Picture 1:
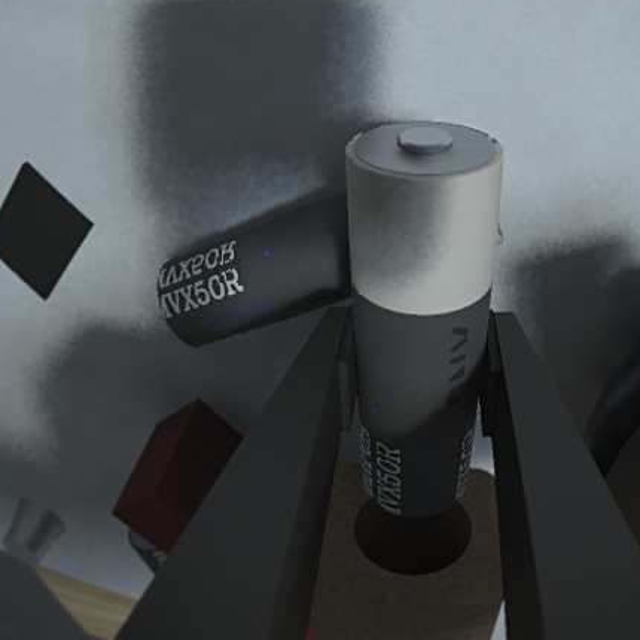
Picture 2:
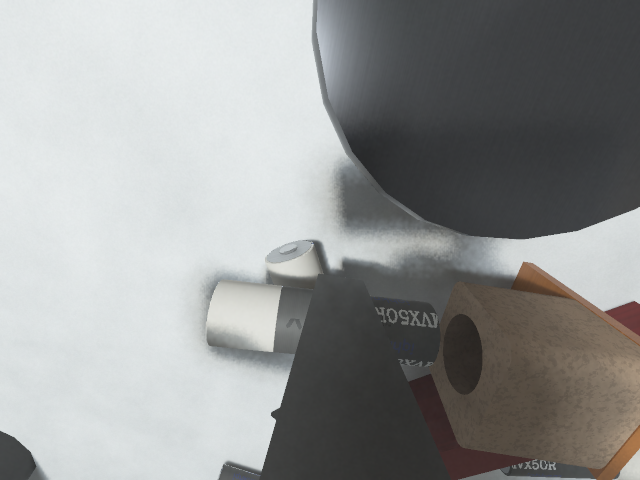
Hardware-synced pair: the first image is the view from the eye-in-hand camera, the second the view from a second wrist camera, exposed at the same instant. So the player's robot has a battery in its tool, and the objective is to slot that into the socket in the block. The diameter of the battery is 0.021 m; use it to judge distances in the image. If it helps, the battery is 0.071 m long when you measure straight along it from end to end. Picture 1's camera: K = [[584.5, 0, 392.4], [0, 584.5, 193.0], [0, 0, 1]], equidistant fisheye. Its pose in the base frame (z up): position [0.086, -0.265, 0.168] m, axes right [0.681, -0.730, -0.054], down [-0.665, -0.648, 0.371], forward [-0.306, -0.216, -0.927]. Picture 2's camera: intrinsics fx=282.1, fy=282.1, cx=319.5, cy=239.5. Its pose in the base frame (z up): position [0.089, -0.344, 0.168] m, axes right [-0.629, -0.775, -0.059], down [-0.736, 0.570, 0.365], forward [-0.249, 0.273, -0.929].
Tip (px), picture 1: (415, 475)
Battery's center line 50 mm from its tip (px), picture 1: (422, 271)
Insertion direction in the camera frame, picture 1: [0.00, 0.93, 0.37]
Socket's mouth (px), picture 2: (460, 352)
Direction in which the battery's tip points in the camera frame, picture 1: [0.00, 0.90, 0.44]
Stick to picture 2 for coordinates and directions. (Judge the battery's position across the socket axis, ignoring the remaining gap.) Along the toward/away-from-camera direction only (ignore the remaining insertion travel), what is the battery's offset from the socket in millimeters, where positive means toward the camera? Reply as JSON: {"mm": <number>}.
{"mm": -5.4}
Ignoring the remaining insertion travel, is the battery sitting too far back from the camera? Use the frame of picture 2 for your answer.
Yes.
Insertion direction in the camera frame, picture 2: [0.99, 0.15, 0.00]
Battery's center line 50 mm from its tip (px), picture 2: (278, 318)
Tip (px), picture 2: (425, 333)
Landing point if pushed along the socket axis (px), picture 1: (413, 502)
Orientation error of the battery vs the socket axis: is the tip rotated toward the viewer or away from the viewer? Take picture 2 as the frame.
Away
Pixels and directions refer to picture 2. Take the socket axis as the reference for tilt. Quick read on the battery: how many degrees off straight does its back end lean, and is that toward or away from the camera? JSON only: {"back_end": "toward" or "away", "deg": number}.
{"back_end": "toward", "deg": 3}
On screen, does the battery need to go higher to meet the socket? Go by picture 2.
No
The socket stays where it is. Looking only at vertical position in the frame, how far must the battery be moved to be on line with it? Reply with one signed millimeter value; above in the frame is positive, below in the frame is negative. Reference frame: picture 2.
-4.2 mm
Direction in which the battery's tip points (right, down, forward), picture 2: [0.99, 0.12, 0.07]
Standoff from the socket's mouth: 9.1 mm
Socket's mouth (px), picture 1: (413, 527)
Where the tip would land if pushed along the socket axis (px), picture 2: (452, 337)
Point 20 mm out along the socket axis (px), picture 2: (398, 342)
